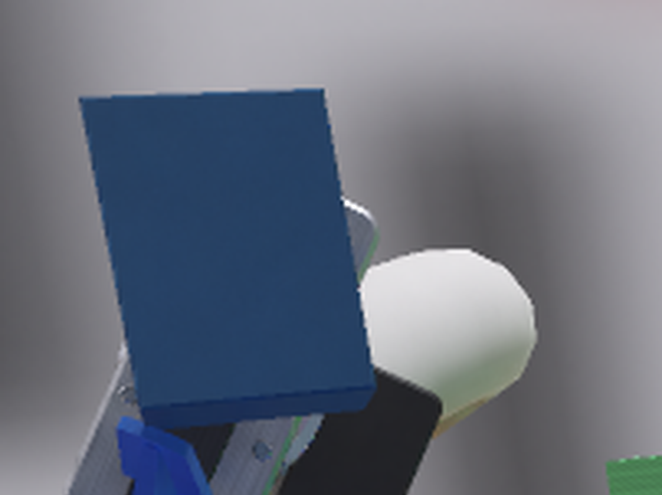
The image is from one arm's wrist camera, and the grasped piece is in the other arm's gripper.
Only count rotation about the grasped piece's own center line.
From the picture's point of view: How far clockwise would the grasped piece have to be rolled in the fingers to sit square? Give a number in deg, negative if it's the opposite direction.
31.7

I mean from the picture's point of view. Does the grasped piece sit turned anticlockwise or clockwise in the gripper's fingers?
Anticlockwise

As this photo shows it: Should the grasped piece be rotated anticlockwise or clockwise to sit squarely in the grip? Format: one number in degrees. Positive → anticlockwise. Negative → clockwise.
-31.7
